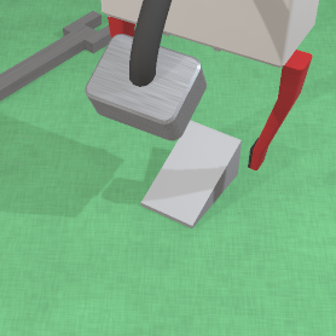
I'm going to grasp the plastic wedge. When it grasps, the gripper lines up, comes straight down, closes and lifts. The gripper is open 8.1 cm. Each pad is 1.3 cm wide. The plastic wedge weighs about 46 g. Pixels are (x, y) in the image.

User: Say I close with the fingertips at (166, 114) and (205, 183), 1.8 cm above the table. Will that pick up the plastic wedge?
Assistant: No.
